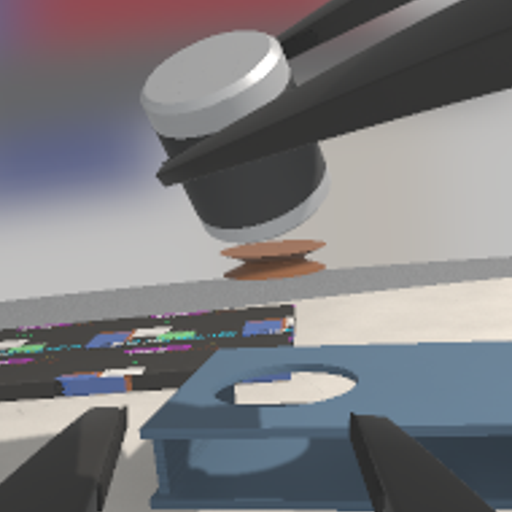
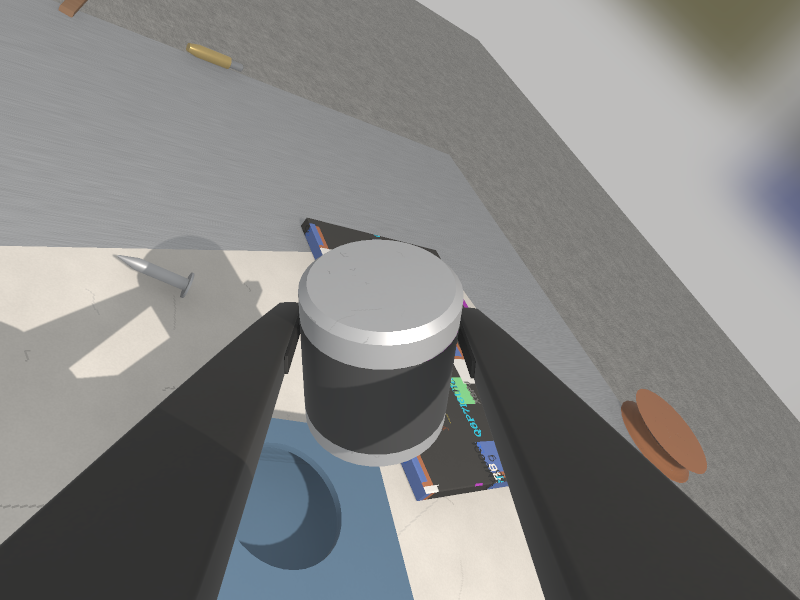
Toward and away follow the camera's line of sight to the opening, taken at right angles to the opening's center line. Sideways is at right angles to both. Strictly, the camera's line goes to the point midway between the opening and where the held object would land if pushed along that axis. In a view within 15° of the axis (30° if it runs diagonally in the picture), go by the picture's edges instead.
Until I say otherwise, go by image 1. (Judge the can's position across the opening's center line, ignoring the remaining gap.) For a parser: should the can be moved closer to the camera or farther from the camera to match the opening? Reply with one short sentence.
It should be moved farther from the camera.

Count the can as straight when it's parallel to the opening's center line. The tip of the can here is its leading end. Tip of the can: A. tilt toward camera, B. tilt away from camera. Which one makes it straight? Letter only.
A

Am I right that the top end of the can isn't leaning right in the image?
Yes

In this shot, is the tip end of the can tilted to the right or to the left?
It's tilted to the right.
